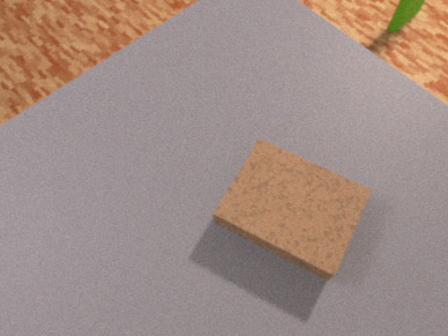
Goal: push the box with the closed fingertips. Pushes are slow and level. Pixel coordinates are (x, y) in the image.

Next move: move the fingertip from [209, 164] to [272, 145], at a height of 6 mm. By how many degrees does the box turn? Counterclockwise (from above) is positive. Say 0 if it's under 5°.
-25
